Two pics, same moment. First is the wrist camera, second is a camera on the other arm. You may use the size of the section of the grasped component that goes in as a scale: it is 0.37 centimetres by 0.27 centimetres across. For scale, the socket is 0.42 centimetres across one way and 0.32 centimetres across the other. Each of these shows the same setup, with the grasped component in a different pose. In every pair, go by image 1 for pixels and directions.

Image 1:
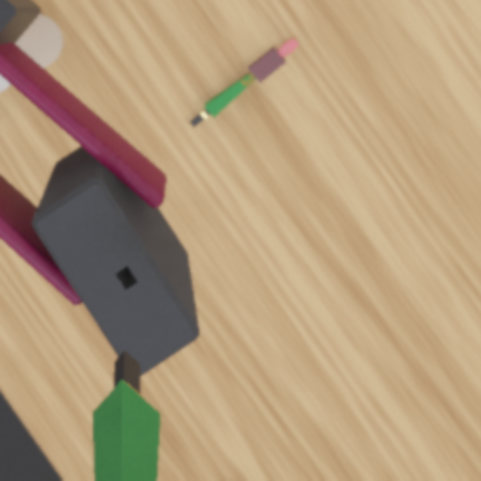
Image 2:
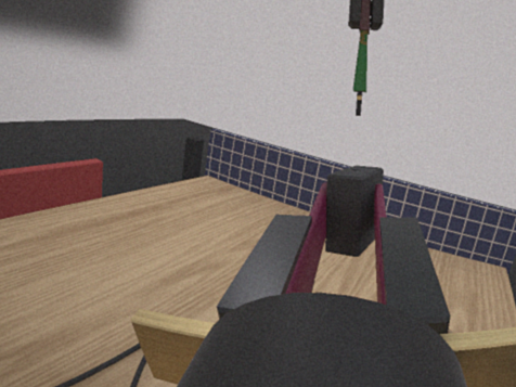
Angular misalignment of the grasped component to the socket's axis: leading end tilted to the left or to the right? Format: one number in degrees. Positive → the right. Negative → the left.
-0.8
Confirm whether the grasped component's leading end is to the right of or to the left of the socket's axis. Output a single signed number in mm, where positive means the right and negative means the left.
1
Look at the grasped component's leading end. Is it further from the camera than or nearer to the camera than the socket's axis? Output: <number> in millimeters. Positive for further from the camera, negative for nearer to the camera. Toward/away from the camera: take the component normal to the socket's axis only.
1
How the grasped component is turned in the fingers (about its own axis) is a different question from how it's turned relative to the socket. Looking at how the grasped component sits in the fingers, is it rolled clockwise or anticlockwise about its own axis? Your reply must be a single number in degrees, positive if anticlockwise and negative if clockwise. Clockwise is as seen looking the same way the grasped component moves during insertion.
-8.5
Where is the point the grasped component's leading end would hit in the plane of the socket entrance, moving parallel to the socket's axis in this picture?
(129, 284)

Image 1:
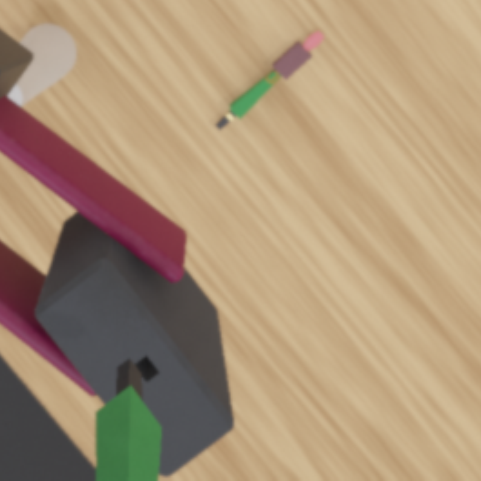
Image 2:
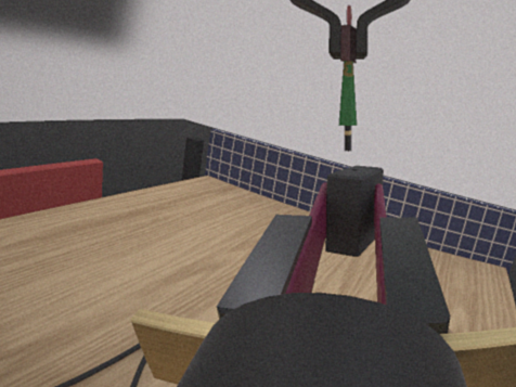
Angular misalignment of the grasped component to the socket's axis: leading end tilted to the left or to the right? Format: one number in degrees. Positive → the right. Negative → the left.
-1.5
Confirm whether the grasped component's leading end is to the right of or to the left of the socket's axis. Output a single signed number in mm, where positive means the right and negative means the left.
-3
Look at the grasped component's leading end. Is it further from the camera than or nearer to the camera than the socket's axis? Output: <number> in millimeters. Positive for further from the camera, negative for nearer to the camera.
-6
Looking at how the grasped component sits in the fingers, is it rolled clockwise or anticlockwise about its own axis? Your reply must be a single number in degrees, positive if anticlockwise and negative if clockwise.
-19.9
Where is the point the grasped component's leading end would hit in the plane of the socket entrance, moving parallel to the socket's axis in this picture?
(131, 335)

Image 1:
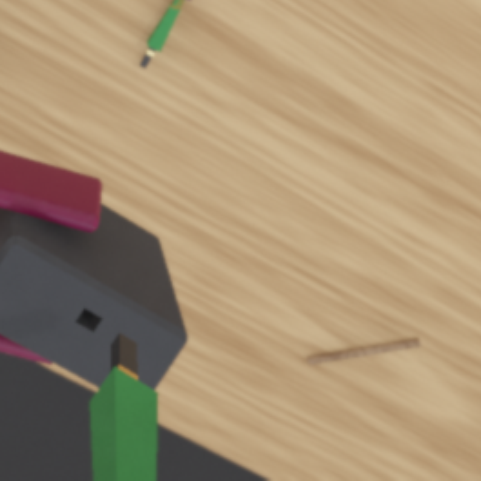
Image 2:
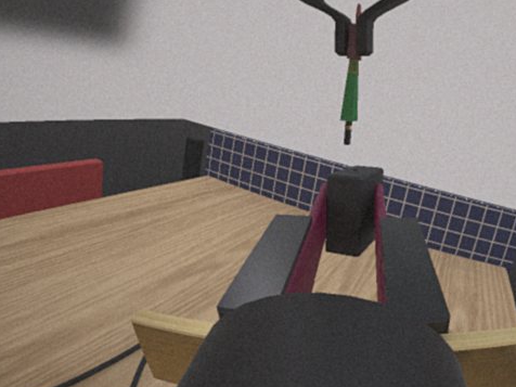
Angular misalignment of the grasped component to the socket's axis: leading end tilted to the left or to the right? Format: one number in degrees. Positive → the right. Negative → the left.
5.2
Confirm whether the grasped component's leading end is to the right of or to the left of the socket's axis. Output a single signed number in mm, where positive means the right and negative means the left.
6
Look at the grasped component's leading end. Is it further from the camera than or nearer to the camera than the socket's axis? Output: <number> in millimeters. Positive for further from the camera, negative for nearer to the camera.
-3
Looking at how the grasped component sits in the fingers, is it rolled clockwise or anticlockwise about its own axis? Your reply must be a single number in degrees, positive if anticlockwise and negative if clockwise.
-0.1
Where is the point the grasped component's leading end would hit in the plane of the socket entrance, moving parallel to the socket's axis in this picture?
(117, 301)
